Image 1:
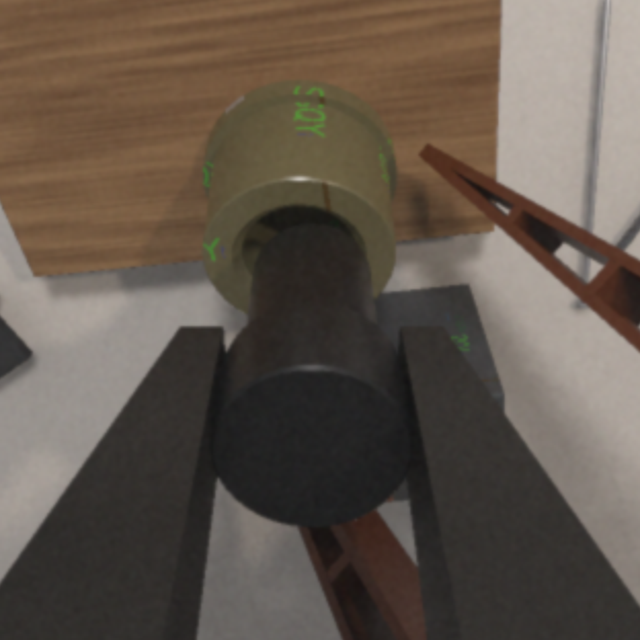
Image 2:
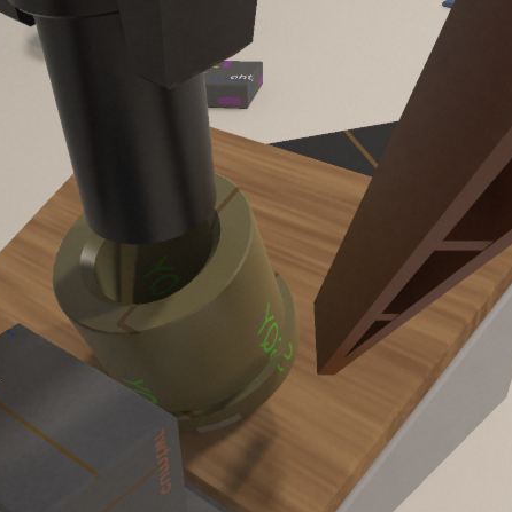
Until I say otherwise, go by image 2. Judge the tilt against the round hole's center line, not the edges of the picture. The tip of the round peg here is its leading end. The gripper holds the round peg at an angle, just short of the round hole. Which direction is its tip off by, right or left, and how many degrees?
Left, 14 degrees

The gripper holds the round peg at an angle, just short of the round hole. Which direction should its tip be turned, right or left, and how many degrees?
Right, 14 degrees

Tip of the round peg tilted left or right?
Left

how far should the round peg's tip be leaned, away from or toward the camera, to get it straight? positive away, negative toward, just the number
+6°

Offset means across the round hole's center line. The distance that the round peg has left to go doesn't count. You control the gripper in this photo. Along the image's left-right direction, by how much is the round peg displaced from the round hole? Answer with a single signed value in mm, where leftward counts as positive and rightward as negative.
-3.7 mm

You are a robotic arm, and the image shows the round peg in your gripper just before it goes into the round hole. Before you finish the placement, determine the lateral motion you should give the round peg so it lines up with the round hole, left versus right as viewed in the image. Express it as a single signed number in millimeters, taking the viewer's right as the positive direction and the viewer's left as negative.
-3.7 mm

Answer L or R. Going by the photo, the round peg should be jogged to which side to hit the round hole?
L
